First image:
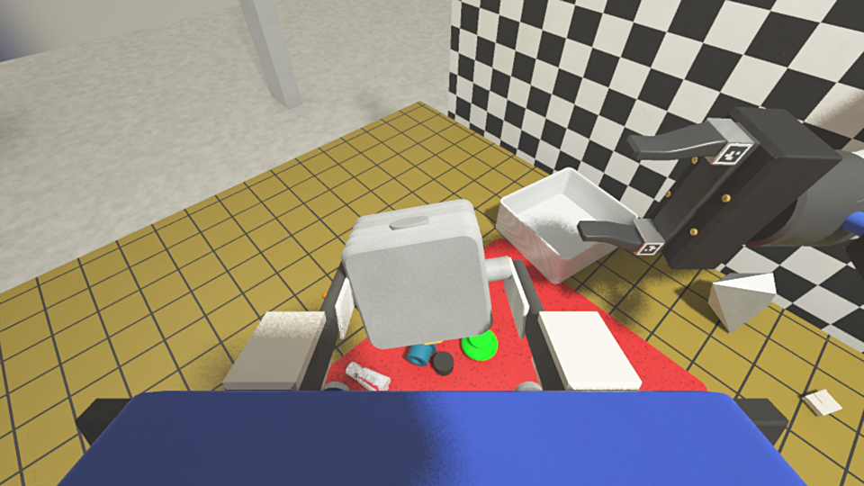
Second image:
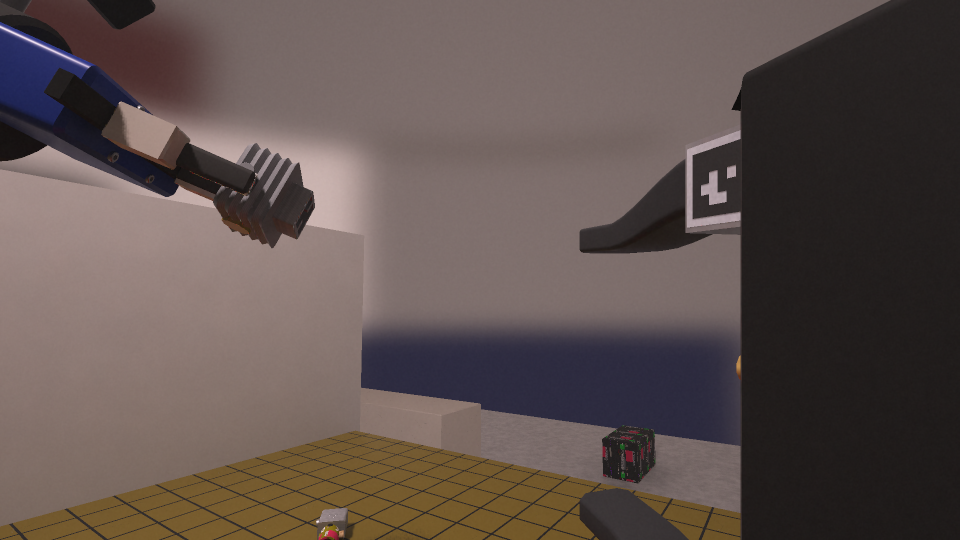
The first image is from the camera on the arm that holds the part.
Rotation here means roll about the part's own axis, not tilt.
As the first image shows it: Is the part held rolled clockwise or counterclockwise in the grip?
Counterclockwise

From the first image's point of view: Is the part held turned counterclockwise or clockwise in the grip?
Counterclockwise

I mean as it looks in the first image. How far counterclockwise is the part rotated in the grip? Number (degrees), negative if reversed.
+10
